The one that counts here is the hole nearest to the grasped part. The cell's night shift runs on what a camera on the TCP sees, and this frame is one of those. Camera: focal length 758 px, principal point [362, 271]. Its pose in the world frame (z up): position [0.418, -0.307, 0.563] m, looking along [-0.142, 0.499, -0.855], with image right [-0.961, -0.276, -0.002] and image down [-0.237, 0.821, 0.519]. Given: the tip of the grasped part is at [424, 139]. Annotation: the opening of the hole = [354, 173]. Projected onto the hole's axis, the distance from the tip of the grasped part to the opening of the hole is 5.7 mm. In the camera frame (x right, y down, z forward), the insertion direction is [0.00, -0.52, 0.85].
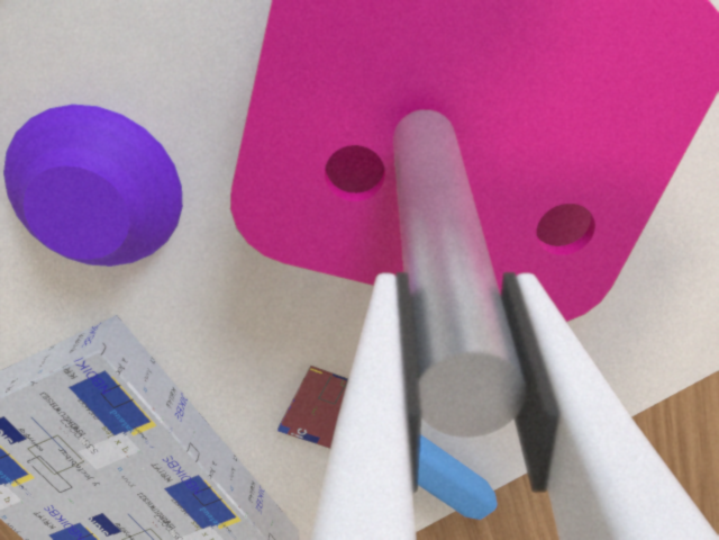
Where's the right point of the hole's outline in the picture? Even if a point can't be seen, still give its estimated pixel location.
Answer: [385, 171]
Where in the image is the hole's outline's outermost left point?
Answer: [324, 176]
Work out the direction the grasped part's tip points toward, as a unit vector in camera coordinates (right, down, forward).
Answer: [0.00, -0.52, 0.86]
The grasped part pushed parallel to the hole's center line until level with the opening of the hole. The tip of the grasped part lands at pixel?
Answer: [422, 131]
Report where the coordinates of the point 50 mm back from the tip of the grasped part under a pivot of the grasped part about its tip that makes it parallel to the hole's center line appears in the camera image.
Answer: [442, 243]
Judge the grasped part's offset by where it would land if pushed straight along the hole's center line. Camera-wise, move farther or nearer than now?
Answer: Farther
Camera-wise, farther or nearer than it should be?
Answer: Nearer
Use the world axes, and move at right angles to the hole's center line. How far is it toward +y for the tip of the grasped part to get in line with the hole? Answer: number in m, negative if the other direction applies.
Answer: 0.0154
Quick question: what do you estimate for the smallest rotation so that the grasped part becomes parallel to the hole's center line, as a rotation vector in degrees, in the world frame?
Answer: [0, 0, 0]
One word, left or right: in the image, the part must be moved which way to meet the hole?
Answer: left
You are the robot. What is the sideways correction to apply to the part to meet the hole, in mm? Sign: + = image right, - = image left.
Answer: -17.4 mm
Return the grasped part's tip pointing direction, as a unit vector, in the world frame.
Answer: [0.00, 0.00, -1.00]
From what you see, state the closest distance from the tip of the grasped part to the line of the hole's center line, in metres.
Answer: 0.0200 m
